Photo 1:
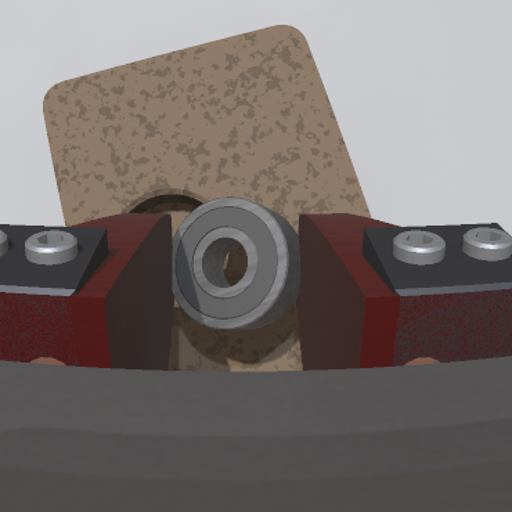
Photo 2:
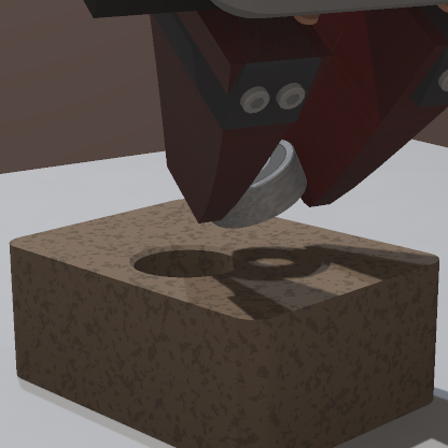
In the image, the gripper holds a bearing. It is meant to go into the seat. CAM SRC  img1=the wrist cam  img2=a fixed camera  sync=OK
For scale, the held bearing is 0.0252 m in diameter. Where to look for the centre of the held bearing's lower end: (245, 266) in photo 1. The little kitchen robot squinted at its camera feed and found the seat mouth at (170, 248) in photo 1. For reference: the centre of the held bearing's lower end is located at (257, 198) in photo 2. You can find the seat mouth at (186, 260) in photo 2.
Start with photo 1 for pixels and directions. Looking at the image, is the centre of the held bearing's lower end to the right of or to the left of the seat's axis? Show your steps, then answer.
Lower end at (245, 266), seat at (170, 248)
Gap along the axis ≈ 15.0 mm
Pushed straight in, it lands at (244, 276)
Its miss has a component of 74.1 px to the right
Scale that way ≈ 4.49 px/mm
Offset = 74.1 / 4.49 = 16.5 mm
=> Right
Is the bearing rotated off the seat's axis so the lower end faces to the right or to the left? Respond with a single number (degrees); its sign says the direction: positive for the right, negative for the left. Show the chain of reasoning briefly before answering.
Lower end at (245, 266)
10 mm back along its center line: (222, 262)
If it were straight, that would be at (245, 259)
The difference has a component of 23.2 px to the left
At about 5.43 px/mm, that's 23.2 / 5.43 = 4.3 mm
Its tail end leans asin(4.3 / 10) = 25° that way, so its lower end points to the right
=> +25
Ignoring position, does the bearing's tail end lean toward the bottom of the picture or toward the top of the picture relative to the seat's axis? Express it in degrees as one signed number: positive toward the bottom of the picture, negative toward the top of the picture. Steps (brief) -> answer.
Lower end at (245, 266)
10 mm back along its center line: (222, 262)
If it were straight, that would be at (245, 259)
The difference has a component of 1.9 px toward the bottom of the picture
At about 5.32 px/mm, that's 1.9 / 5.32 = 0.4 mm
Its tail end leans asin(0.4 / 10) = 2° that way, so its lower end points toward the top of the picture
=> +2
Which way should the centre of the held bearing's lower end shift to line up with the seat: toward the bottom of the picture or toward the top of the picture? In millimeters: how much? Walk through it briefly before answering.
Lower end at (245, 266), seat at (170, 248)
Gap along the axis ≈ 15.0 mm
Pushed straight in, it lands at (244, 276)
Its miss has a component of 27.0 px toward the bottom of the picture
Scale that way ≈ 4.41 px/mm
Offset = 27.0 / 4.41 = 6.1 mm
=> 6.1 mm up
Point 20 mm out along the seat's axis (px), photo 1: (160, 231)
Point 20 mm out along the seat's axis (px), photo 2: (185, 181)
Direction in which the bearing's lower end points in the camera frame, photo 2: [0.39, 0.79, 0.46]
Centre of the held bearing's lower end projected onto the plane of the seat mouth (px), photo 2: (257, 257)
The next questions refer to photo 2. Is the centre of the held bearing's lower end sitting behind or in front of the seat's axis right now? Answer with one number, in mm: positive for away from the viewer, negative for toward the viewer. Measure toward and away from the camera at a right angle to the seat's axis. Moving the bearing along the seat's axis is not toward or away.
+2.5
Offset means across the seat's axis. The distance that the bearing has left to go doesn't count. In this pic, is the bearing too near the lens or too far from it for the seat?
Too far
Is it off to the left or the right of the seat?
right
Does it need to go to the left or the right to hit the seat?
left
